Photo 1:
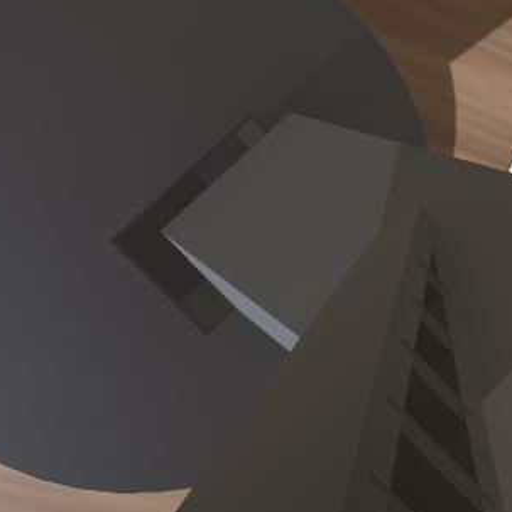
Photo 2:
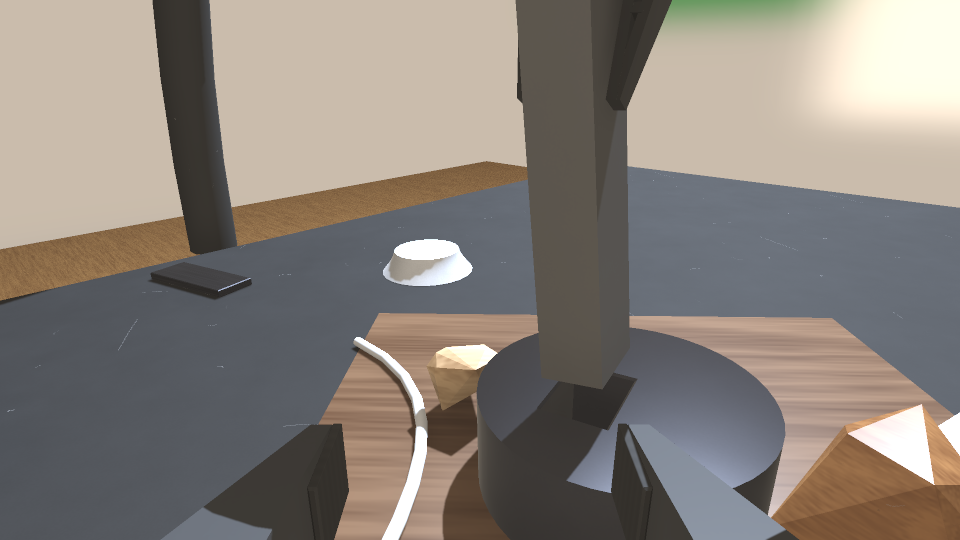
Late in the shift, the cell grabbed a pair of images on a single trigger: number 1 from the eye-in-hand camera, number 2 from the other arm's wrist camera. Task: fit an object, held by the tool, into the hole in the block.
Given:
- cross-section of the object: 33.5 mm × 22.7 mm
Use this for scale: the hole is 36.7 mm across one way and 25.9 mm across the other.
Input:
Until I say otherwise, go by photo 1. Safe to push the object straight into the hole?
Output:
No. Tilt the object's rear end 3.4 deg left and 4.2 deg toward the top of the picture, pivoting on its leading end. Move the object 4 mm left and 3 mm toward the bottom of the picture. Then push it straight in.
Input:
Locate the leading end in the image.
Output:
(265, 212)
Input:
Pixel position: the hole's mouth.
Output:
(230, 223)
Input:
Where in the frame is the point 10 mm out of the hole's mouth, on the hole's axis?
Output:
(240, 227)
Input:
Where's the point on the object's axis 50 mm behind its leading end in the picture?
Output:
(350, 257)
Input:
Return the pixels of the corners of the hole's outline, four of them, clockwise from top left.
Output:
(116, 240), (252, 117), (335, 207), (207, 329)
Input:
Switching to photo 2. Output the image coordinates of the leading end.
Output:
(587, 362)
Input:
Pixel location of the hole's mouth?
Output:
(589, 392)
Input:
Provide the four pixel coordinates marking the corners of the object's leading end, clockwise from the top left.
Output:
(574, 339), (629, 347), (602, 389), (541, 377)
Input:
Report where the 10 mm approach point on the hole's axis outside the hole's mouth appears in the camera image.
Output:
(590, 370)
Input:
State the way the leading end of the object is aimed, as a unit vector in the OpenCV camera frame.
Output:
[0.10, 0.95, 0.30]
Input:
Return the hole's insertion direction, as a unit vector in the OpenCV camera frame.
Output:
[0.02, 0.94, 0.35]
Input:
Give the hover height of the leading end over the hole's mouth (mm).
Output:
16 mm
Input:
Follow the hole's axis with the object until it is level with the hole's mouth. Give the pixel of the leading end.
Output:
(585, 399)
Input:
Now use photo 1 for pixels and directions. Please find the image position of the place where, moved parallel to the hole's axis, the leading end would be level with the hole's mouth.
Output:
(247, 206)
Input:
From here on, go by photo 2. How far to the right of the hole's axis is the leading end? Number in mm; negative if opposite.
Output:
-1
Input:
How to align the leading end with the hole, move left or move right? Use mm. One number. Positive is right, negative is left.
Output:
1
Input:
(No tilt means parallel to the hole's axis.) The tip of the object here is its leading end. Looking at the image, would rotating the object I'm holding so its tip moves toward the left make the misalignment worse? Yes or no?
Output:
No
